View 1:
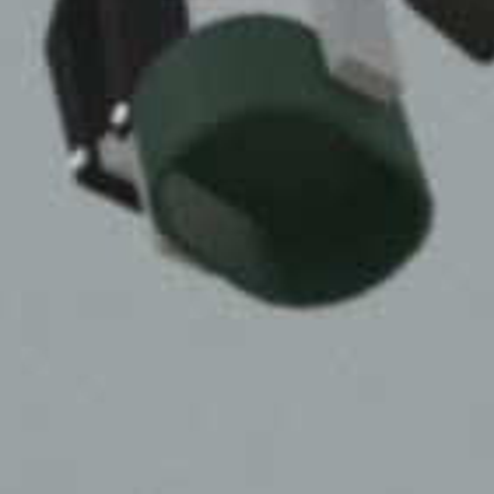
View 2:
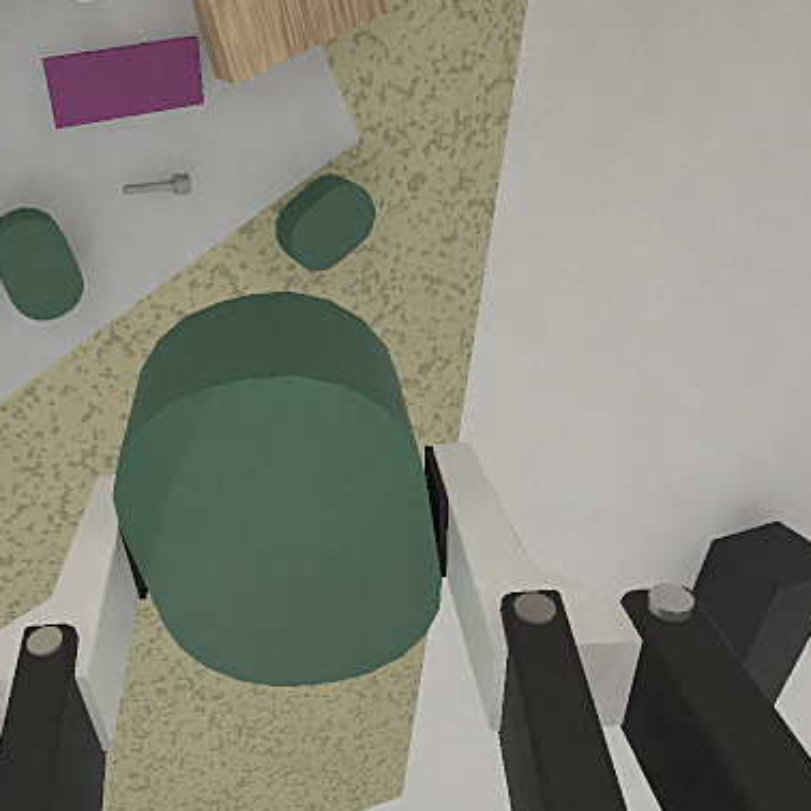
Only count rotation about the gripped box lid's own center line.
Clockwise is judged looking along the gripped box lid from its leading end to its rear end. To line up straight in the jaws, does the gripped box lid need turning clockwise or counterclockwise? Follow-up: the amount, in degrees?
7 degrees counterclockwise
